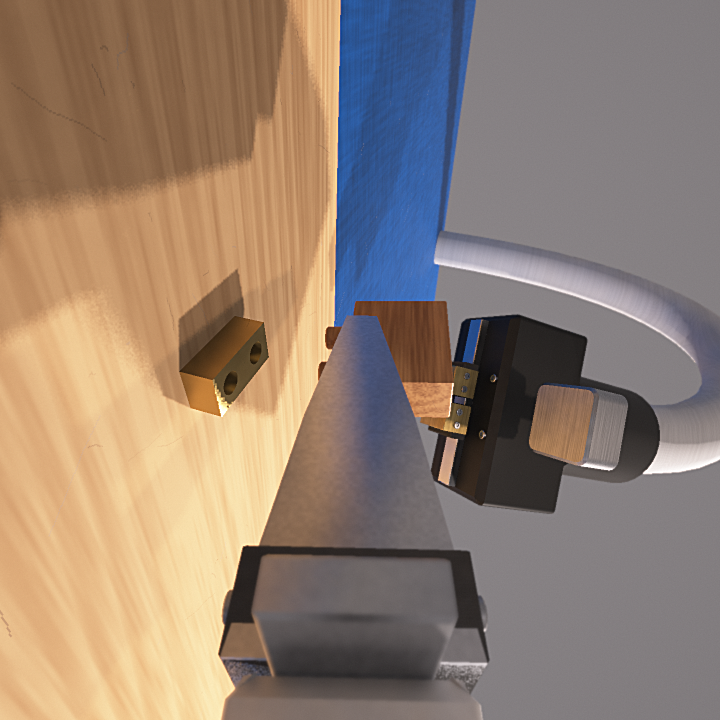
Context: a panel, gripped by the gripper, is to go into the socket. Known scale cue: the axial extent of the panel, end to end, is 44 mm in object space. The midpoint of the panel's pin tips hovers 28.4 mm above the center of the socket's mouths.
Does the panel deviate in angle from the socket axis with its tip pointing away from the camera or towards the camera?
Towards
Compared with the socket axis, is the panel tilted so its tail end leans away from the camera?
Yes
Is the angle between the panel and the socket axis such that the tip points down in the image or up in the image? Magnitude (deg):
Down, 12°
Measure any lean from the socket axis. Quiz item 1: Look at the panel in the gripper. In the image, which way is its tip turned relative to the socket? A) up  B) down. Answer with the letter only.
B
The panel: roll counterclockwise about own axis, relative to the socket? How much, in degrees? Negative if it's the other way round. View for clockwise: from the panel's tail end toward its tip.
7
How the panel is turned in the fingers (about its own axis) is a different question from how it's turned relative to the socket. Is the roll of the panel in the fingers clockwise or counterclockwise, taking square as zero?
Counterclockwise
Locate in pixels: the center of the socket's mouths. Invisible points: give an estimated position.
[243, 367]
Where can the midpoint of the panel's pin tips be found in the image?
[323, 355]
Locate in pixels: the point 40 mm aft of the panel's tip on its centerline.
[436, 356]
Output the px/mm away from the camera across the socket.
1.3
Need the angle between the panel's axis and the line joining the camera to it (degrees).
79°
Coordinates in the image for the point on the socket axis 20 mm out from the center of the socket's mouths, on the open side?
[293, 379]
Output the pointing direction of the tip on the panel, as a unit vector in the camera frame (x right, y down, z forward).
[-0.99, -0.01, 0.10]
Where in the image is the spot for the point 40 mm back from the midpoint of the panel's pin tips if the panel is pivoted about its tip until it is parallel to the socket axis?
[433, 380]
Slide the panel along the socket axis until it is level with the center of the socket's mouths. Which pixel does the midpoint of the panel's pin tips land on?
[252, 339]
